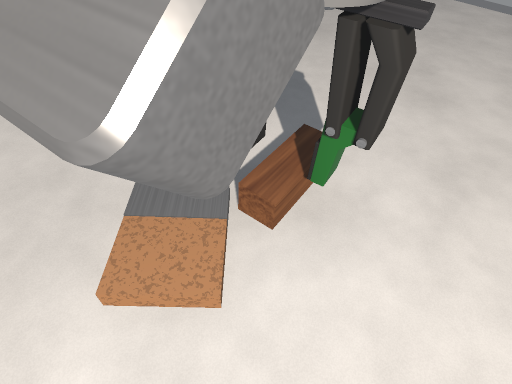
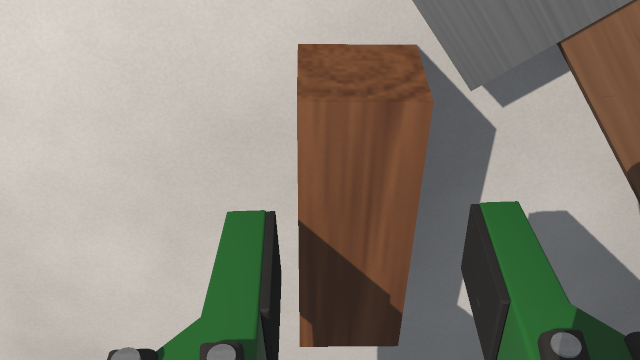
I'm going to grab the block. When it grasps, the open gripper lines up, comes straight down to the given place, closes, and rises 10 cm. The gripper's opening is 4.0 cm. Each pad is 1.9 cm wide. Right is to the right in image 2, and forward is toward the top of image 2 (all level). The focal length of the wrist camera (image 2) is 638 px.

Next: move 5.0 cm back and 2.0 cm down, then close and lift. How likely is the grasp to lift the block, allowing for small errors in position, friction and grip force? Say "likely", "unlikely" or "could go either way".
could go either way

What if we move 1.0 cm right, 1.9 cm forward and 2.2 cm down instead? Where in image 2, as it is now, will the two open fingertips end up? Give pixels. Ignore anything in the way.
(324, 112) and (503, 105)
